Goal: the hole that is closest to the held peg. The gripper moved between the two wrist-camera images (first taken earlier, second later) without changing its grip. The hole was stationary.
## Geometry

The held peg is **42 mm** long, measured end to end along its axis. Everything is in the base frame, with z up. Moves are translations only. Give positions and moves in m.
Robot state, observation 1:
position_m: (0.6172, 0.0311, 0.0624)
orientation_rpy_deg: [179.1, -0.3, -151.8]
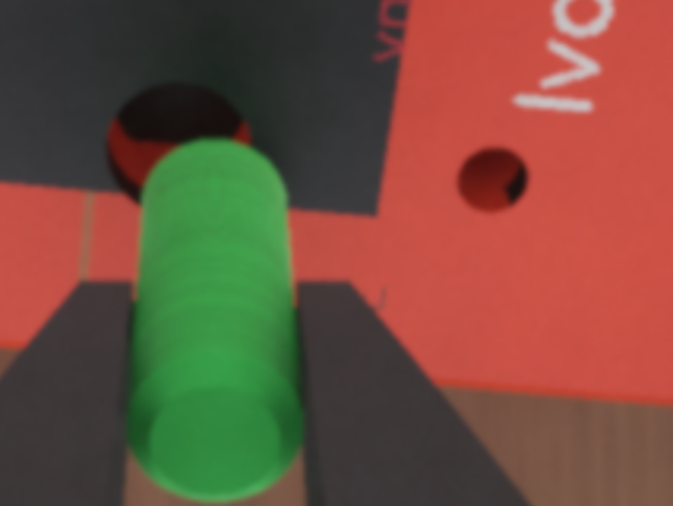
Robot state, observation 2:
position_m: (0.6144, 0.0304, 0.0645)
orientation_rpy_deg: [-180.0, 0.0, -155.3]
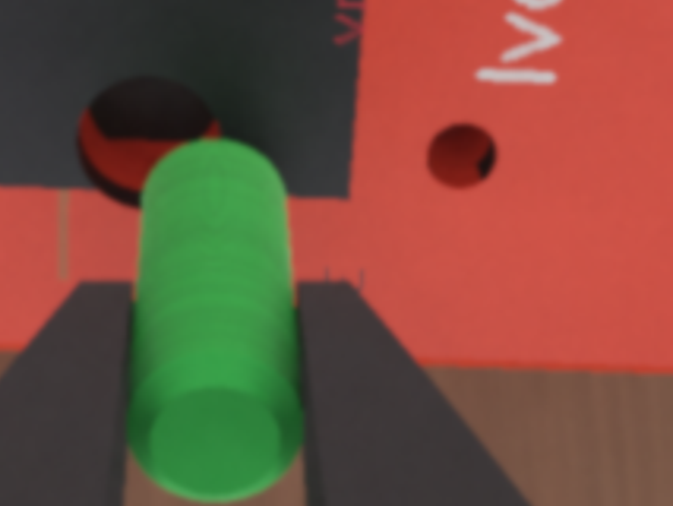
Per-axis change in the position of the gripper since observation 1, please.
(-0.0028, -0.0007, 0.0021)
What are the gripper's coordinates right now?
(0.6144, 0.0304, 0.0645)
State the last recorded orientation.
[-180.0, 0.0, -155.3]
